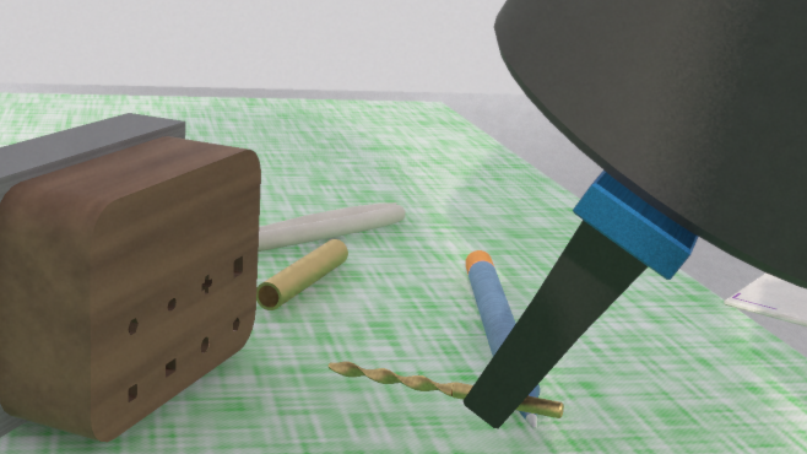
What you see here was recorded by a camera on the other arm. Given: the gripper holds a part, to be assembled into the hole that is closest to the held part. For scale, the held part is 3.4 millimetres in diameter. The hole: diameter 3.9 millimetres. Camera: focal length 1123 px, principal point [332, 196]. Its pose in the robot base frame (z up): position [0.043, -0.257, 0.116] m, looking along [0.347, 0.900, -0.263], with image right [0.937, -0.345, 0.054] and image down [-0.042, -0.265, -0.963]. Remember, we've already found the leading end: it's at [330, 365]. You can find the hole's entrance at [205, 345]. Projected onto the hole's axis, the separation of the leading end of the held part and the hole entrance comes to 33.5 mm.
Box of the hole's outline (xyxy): [201, 337, 209, 353]
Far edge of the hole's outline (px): [208, 346]
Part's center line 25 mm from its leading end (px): [436, 386]
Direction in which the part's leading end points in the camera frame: [-0.91, -0.12, 0.40]
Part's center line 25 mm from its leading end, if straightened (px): [436, 390]
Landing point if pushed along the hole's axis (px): [201, 335]
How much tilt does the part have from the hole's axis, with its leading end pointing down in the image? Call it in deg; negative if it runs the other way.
2
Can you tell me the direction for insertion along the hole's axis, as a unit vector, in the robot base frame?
[-0.71, 0.70, 0.00]
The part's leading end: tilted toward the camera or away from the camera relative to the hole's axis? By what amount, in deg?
1° away
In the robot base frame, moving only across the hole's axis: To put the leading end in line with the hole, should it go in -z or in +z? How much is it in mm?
3.1 mm -z
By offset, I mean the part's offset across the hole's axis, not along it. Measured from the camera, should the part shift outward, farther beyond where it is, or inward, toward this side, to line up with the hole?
Outward
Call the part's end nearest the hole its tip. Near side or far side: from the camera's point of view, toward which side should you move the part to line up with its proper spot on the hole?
Far side
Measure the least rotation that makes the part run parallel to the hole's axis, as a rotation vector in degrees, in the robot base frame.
[2, 2, 0]
